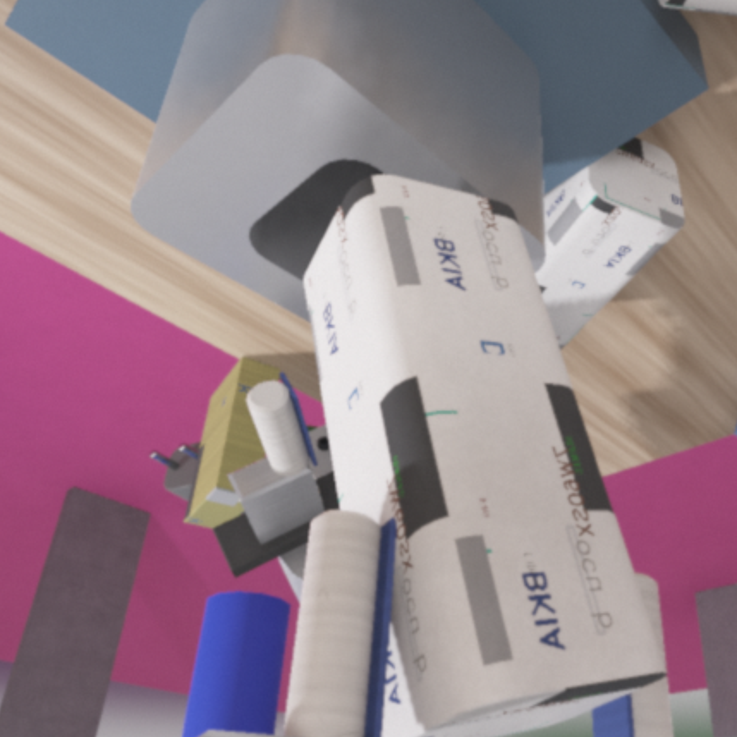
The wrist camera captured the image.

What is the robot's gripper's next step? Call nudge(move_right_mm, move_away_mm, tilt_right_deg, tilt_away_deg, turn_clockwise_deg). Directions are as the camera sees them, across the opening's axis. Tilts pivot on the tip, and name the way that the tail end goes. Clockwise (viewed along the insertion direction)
nudge(-10.0, 13.9, -14, 0, 18)
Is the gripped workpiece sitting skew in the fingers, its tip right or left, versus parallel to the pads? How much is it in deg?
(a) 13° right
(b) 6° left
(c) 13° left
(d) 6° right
c
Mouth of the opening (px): (360, 245)
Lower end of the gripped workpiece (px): (409, 250)
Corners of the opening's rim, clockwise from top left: (233, 240), (346, 144), (485, 250), (370, 321)
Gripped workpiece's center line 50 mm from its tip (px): (465, 481)
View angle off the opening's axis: 48°
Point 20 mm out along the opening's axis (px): (351, 319)
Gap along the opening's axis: 12.4 mm
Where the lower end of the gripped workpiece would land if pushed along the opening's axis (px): (413, 205)
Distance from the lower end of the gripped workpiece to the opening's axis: 17.1 mm
